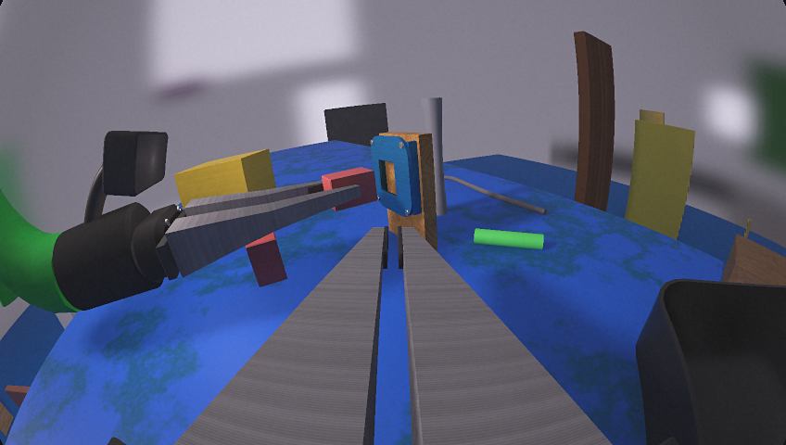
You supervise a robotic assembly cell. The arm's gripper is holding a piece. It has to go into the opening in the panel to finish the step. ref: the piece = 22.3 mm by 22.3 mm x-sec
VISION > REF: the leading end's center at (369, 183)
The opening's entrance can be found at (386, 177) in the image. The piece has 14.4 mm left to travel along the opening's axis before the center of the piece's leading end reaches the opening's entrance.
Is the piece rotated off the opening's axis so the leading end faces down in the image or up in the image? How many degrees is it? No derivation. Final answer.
0°
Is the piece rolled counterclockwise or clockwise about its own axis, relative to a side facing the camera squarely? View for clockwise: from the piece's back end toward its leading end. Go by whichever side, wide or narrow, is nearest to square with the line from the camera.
clockwise
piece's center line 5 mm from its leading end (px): (363, 184)
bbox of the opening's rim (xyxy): [377, 159, 396, 196]
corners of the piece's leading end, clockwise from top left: (362, 167), (374, 171), (377, 199), (366, 193)
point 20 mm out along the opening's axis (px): (362, 182)
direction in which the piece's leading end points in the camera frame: [0.87, -0.26, 0.42]
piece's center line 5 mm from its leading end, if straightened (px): (363, 184)
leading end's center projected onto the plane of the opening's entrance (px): (386, 179)
